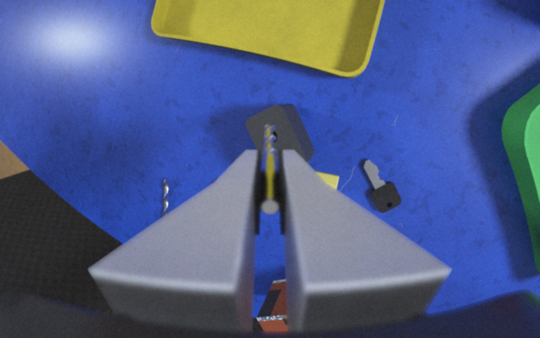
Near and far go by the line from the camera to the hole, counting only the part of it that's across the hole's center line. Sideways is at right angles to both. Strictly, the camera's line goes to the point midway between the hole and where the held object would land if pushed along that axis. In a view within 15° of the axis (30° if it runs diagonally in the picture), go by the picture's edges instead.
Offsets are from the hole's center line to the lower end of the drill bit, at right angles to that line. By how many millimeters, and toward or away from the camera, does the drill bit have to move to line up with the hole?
7.5 mm away from the camera.
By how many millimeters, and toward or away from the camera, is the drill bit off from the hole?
7.5 mm toward the camera.
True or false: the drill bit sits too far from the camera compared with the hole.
False
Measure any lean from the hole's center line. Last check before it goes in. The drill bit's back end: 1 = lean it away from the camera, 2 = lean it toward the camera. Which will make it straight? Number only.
1
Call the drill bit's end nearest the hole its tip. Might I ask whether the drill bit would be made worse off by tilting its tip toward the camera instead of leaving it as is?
No
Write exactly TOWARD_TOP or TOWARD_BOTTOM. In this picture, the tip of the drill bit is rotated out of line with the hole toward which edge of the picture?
TOWARD_TOP
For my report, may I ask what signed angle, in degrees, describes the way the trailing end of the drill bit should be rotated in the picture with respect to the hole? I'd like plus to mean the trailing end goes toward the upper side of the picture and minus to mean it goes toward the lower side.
+18°
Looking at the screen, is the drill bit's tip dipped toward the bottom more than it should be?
No
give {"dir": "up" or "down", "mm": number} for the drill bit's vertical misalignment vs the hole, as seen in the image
{"dir": "up", "mm": 5.0}
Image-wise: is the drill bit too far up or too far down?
Too far up
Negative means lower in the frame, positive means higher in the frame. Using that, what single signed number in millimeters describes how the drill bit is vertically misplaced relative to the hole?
+5.0 mm
